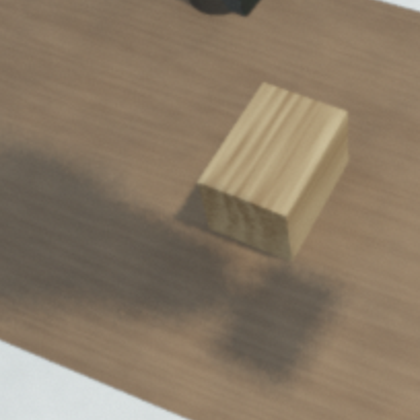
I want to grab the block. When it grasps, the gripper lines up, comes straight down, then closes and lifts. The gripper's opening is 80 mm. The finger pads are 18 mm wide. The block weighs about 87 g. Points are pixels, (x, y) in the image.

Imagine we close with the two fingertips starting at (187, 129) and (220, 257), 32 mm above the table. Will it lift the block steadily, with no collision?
No
